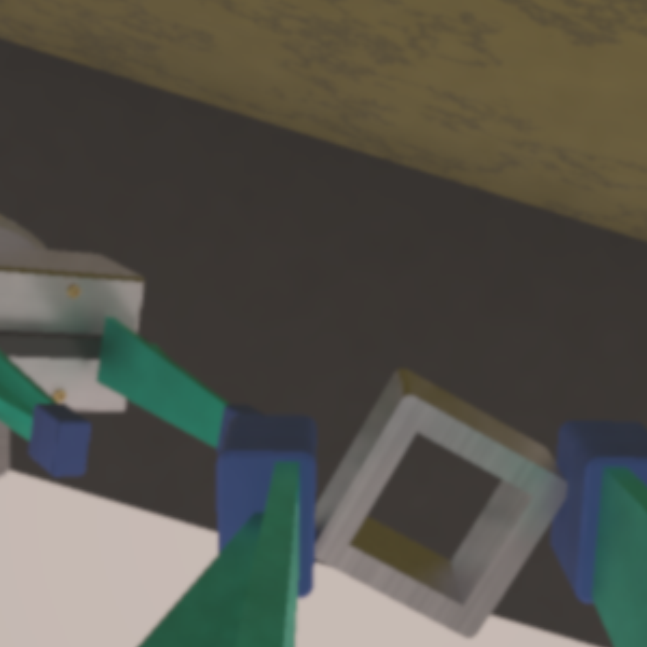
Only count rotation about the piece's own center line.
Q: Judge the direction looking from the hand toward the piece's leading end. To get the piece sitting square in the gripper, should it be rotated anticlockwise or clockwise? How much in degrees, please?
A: 28.4 deg anticlockwise
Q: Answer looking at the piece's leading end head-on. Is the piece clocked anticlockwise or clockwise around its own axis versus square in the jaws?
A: anticlockwise
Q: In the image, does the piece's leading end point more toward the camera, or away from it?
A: away
